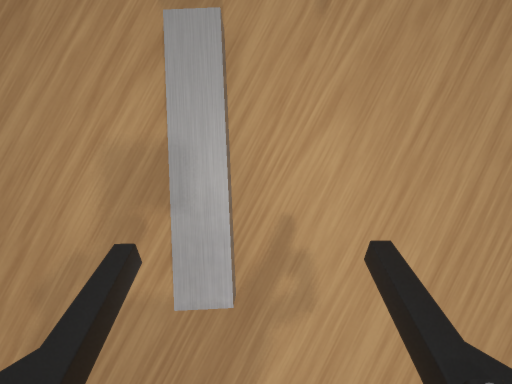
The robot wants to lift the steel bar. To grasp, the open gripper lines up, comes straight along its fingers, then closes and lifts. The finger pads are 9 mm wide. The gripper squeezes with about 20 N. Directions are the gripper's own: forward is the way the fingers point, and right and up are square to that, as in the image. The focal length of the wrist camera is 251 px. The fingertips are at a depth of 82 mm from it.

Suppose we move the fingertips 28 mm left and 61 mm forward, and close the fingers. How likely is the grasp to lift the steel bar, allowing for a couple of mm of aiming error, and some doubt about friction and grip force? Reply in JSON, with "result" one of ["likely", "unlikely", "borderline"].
{"result": "borderline"}

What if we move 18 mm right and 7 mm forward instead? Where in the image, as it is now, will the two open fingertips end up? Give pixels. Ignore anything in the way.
(198, 238) and (411, 235)

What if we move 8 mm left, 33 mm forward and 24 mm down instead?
(161, 237) and (312, 236)

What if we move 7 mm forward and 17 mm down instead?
(157, 272) and (349, 269)

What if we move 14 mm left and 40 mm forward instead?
(140, 188) and (303, 186)
